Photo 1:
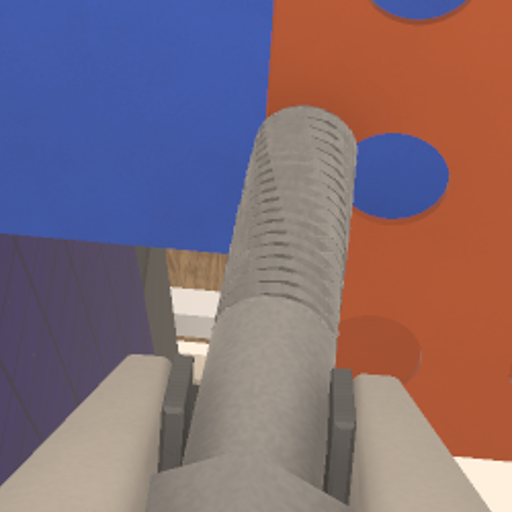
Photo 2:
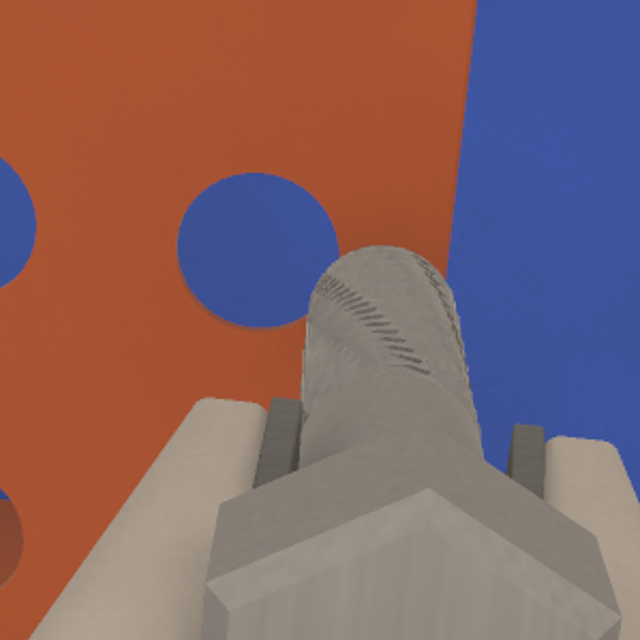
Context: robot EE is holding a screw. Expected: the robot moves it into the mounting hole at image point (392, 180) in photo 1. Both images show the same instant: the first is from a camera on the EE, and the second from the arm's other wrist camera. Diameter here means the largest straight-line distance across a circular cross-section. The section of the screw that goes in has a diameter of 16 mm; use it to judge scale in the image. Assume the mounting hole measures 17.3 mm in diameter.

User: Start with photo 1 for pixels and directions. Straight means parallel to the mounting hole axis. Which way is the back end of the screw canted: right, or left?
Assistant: It's canted left.

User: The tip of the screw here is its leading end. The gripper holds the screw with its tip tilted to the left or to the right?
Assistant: The tip is tilted to the right.

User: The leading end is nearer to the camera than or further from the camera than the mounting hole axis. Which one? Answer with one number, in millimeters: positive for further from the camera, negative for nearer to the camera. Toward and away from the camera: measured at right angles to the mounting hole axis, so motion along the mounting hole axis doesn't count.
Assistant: -6

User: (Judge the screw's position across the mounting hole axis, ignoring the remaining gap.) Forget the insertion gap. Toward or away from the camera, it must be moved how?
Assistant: Away from the camera

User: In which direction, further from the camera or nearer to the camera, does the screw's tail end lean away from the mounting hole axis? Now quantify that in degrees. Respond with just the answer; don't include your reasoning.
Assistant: 1° nearer

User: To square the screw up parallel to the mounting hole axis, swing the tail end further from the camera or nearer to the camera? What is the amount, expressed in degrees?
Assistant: 1° further
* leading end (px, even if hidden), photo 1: (305, 147)
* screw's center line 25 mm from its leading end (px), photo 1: (289, 246)
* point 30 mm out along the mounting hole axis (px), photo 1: (396, 308)
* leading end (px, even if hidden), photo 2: (381, 314)
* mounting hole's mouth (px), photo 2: (257, 253)
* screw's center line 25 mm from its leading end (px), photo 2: (385, 385)
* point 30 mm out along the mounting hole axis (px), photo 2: (224, 327)
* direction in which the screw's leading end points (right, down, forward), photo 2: [-0.05, -0.33, 0.94]
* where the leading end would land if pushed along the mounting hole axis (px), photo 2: (381, 312)
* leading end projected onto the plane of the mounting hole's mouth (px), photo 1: (305, 145)
